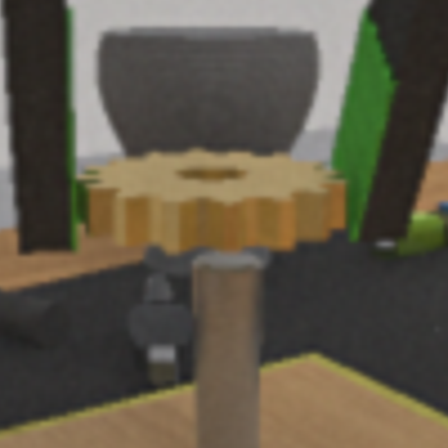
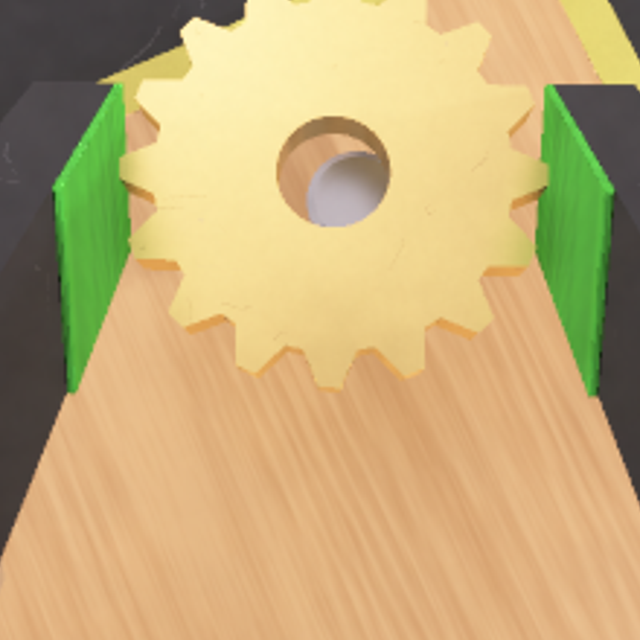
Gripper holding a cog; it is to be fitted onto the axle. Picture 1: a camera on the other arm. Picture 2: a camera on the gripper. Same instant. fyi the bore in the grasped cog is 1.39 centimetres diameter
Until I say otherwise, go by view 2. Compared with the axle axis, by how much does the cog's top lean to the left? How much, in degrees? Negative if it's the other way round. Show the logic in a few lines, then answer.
Bottom at x=333, y=186
10 mm back along its center line: x=333, y=169
If it were straight, that would be at x=333, y=169
The difference has a component of 0.0 px to the right
At about 8.31 px/mm, that's 0.0 / 8.31 = 0.0 mm
Its top leans asin(0.0 / 10) = 0° that way
So: 0

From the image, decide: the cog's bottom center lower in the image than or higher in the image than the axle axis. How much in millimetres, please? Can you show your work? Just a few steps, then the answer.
Bottom at x=333, y=186, axle at x=357, y=198
Gap along the axis ≈ 8.4 mm
Pushed straight on, it lands at x=333, y=199
Its miss has a component of 1.5 px toward the bottom of the picture
Scale that way ≈ 7.32 px/mm
Offset = 1.5 / 7.32 = 0.2 mm
So: Lower, 0.2 mm

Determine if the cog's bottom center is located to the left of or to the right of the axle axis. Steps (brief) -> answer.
Bottom at x=333, y=186, axle at x=357, y=198
Gap along the axis ≈ 8.4 mm
Pushed straight on, it lands at x=333, y=199
Its miss has a component of 24.1 px to the left
Scale that way ≈ 7.47 px/mm
Offset = 24.1 / 7.47 = 3.2 mm
So: Left
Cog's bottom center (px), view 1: x=211, y=218
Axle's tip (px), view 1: x=227, y=258
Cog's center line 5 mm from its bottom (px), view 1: x=211, y=192
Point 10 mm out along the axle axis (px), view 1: x=228, y=209
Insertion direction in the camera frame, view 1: [-0.03, 0.95, 0.32]
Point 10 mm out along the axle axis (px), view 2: x=358, y=182
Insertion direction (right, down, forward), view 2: [0.01, 0.20, 0.98]
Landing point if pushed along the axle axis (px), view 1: x=211, y=259
